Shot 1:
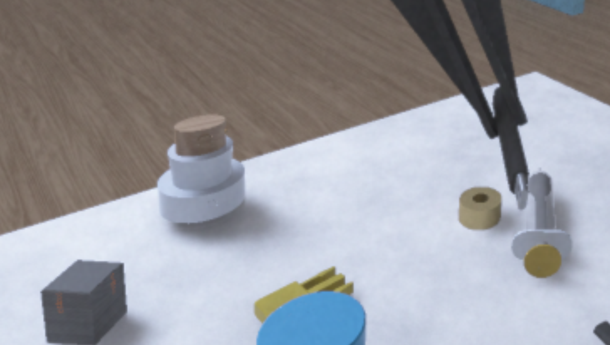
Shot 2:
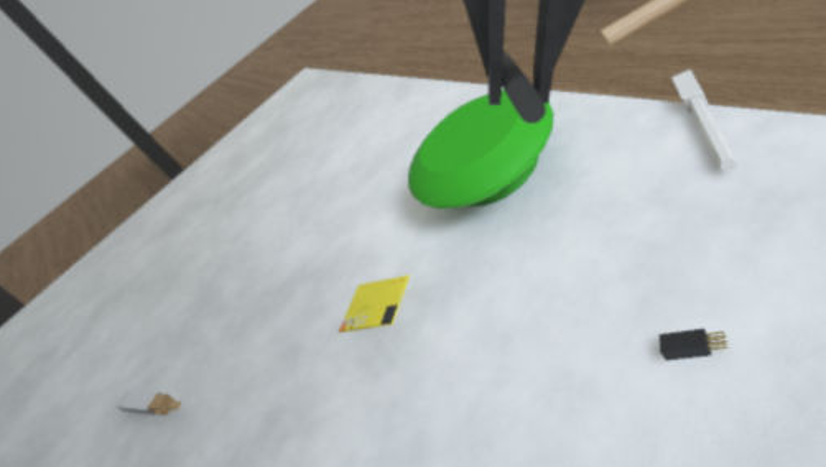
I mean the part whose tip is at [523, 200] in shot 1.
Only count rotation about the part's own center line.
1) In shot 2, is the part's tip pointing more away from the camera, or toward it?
away
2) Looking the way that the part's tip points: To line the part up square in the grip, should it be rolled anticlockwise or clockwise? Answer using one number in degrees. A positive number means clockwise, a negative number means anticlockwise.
30.5
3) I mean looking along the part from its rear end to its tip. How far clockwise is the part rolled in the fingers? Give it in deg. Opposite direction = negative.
-30.5
